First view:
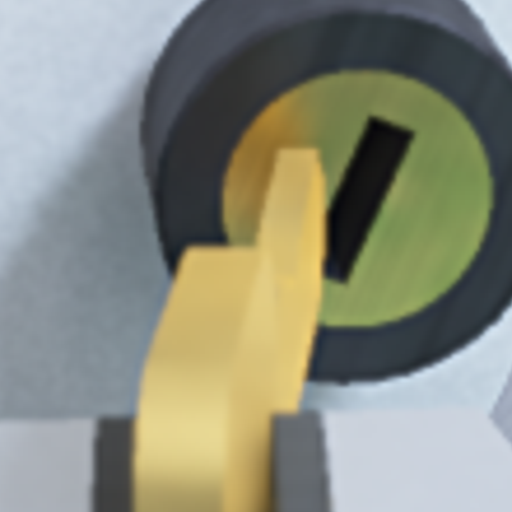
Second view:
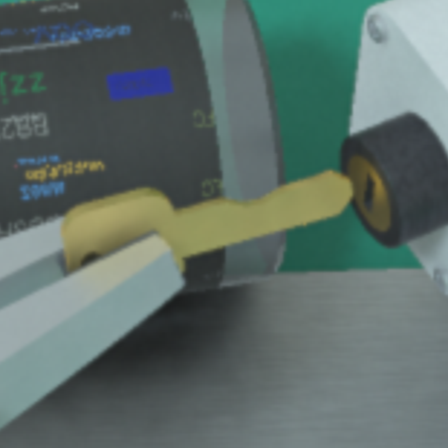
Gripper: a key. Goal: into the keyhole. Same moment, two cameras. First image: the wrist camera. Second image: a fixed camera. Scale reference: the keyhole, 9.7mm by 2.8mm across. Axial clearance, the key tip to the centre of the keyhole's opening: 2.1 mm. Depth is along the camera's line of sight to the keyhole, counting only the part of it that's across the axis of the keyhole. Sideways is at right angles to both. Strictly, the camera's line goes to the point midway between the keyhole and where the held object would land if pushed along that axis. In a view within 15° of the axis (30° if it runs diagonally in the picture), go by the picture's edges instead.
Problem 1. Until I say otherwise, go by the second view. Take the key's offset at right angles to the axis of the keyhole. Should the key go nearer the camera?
Yes

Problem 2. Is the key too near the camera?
No

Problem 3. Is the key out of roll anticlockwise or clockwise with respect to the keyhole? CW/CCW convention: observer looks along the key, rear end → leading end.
anticlockwise

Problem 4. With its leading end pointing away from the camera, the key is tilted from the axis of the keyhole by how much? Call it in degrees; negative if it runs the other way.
-8.7

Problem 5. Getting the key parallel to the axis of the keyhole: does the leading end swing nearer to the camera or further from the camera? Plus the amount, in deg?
8.7 deg further

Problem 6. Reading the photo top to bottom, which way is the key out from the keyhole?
Toward the top

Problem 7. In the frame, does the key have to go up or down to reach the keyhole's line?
It has to go down in the frame.

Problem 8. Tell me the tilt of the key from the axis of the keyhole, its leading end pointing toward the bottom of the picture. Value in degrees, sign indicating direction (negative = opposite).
7.2

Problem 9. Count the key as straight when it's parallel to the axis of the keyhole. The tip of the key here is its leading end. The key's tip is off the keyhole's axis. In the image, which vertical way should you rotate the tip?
Up

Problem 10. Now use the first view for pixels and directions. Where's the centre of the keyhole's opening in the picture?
(357, 200)

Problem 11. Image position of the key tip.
(304, 200)

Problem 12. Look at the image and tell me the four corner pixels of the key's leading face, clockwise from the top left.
(284, 177), (322, 177), (323, 224), (285, 224)

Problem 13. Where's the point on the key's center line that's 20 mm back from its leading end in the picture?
(270, 332)

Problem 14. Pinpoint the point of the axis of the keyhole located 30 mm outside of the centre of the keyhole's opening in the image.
(450, 420)

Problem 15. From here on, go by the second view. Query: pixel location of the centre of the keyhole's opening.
(369, 193)

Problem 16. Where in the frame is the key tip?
(350, 186)

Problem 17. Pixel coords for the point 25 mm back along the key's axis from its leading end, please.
(220, 222)

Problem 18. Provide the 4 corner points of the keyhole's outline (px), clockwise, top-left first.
(367, 171), (375, 182), (371, 214), (363, 203)

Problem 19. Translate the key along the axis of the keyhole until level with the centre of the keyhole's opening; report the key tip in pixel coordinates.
(360, 182)

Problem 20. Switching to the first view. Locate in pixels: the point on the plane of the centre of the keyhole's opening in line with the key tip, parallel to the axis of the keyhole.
(299, 188)
